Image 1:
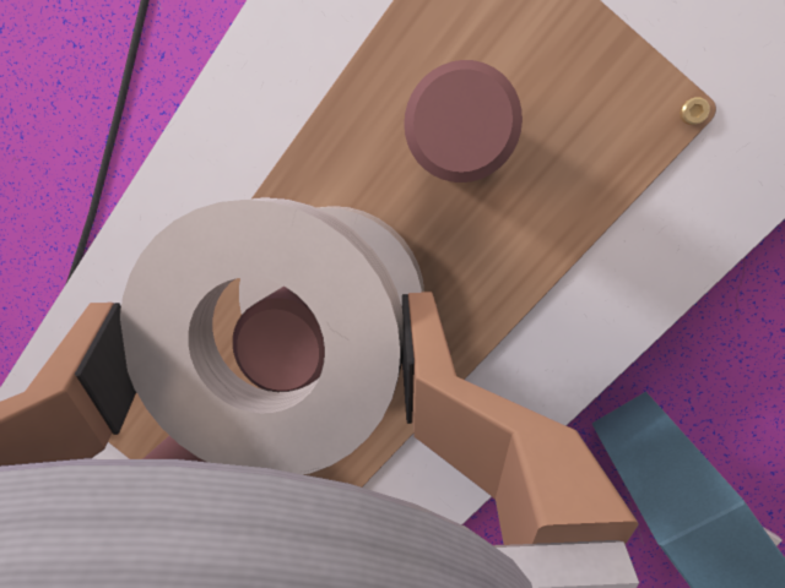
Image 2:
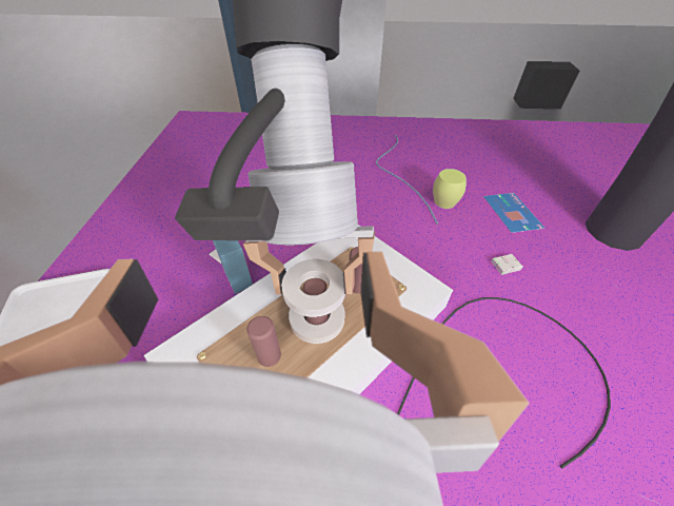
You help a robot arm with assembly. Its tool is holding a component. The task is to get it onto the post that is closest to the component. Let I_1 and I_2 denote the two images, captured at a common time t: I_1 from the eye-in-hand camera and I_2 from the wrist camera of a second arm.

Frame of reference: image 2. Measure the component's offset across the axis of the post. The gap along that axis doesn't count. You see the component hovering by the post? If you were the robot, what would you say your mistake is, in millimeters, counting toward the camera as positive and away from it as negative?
+4 mm
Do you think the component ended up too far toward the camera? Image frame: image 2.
Yes
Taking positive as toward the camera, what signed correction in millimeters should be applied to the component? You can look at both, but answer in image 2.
-4 mm
